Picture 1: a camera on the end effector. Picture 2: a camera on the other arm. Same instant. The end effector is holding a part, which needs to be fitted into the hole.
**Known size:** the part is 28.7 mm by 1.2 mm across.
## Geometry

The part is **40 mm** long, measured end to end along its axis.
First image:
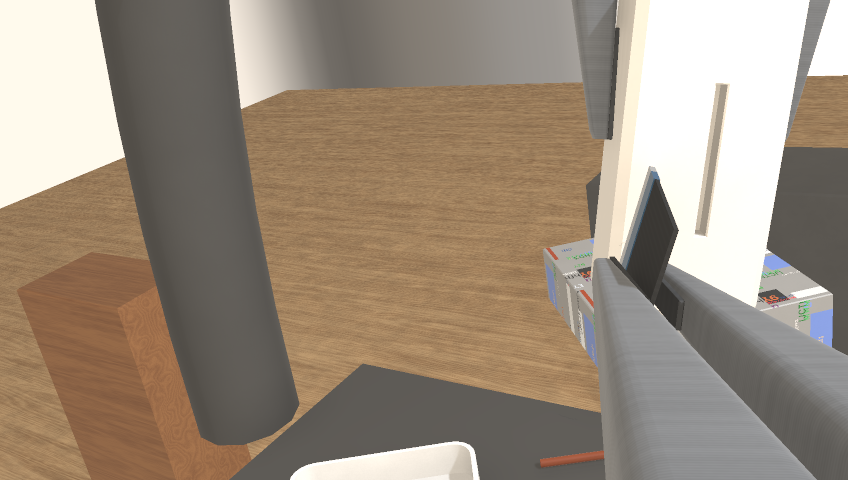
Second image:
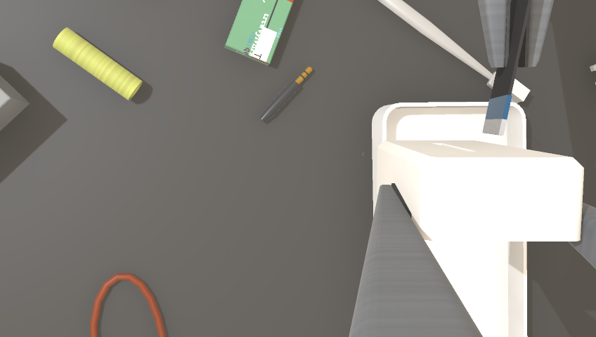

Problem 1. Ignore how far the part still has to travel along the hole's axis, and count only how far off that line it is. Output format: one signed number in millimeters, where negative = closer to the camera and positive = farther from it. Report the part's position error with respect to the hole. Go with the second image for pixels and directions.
18

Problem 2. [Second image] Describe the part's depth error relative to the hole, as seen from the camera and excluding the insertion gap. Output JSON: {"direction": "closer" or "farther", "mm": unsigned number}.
{"direction": "farther", "mm": 18}

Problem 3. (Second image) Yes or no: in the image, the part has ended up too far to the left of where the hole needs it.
No

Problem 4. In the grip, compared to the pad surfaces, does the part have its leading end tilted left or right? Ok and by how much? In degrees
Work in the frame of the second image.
left, 11°

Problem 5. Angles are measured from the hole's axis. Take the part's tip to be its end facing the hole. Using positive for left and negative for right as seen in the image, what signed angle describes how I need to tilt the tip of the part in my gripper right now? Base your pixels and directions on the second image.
-10°

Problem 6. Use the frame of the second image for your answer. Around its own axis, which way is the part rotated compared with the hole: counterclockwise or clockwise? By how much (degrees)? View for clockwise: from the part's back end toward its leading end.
clockwise, 10°

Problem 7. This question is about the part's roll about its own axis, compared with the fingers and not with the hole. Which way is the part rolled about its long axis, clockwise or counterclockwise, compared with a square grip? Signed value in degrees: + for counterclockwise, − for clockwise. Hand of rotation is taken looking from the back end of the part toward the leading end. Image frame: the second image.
-10
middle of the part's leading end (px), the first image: (630, 236)
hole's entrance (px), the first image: (711, 162)
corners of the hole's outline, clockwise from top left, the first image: (716, 84), (728, 85), (705, 236), (694, 236)
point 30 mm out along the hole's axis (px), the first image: (773, 208)
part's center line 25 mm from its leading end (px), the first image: (639, 282)
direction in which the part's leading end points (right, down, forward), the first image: [0.17, -0.31, 0.94]
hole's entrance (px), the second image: (452, 146)
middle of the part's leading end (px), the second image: (491, 134)
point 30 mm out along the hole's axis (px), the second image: (456, 22)
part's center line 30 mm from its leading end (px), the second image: (515, 22)
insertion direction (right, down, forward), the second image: [0.00, 0.99, 0.10]
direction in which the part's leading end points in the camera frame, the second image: [-0.18, 0.98, 0.11]
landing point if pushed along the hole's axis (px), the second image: (491, 143)
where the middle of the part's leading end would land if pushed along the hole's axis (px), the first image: (627, 232)
